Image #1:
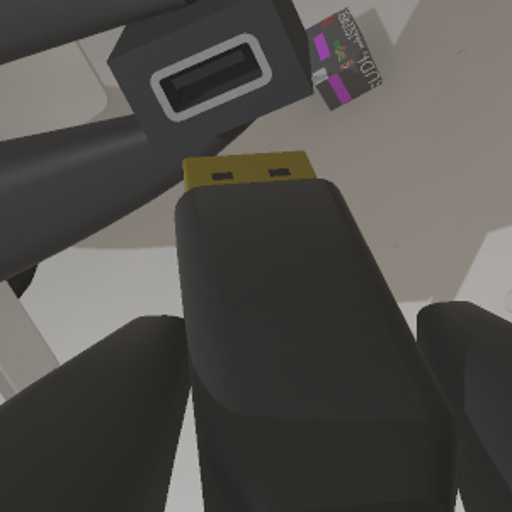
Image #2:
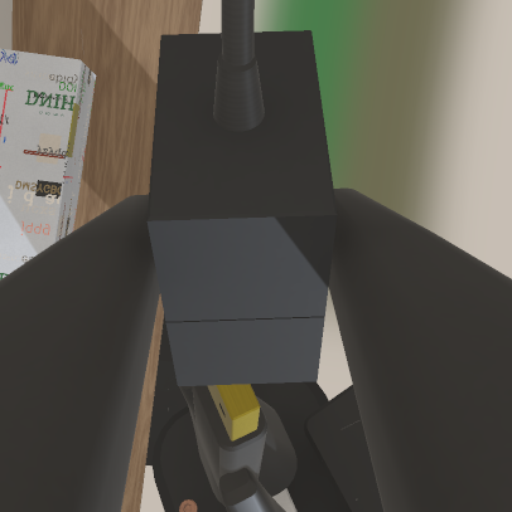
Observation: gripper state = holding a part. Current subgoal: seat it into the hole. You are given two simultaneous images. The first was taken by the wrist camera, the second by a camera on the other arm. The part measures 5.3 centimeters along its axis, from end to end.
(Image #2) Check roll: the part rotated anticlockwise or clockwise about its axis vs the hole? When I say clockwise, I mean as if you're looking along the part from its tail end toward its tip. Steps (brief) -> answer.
Across its tip, its midline runs from (214, 381) to (243, 368)
Matched to the hole, that would run from (213, 375) to (244, 374)
So it's rolled about 23° clockwise
So: Clockwise
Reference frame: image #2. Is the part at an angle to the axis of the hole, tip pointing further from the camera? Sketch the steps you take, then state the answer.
Tip at (229, 375)
50 mm back along its center line: (227, 456)
If it were straight, that would be at (237, 491)
The difference has a component of 34.7 px further from the camera
At about 5.28 px/mm, that's 34.7 / 5.28 = 6.6 mm
Its tail end leans asin(6.6 / 50) = 8° that way, so its tip points nearer to the camera
So: No
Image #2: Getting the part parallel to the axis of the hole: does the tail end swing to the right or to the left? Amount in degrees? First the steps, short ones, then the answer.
Tip at (229, 375)
50 mm back along its center line: (227, 456)
If it were straight, that would be at (237, 491)
The difference has a component of 8.1 px to the left
At about 5.12 px/mm, that's 8.1 / 5.12 = 1.6 mm
Its tail end leans asin(1.6 / 50) = 2° that way, so its tip points to the right
So: Right, 2°
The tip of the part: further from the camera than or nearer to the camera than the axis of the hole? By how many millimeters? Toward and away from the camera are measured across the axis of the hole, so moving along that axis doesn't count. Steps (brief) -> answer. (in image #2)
Image #2: tip at (229, 375), hole at (244, 291)
Image #1: tip at (245, 174), hole at (211, 78)
Let g be the gap along the axis, d the offset away from image #2's camera, and s the offset to the right in image #2
s ≈ -2.5 mm
In image #2 it looks 11.8 mm out along the axis: 0.52 g - 0.85 d - 0.02 s = 11.8
In image #1 it looks 5.1 mm across the axis (right is positive): 0.82 d - 0.57 s = 5.1
Solving: g = 29.9 mm, d = 4.5 mm
So: Further, 4.5 mm
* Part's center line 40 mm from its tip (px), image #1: (312, 403)
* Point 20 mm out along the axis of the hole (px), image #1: (200, 134)
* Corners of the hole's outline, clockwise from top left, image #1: (157, 80), (247, 41), (264, 75), (175, 114)
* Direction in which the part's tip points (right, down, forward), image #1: [-0.16, -0.40, 0.90]
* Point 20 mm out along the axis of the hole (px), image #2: (247, 372)
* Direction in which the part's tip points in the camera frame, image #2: [0.03, -0.58, -0.81]
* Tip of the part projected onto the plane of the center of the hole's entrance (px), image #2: (221, 259)
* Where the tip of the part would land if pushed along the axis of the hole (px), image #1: (251, 82)
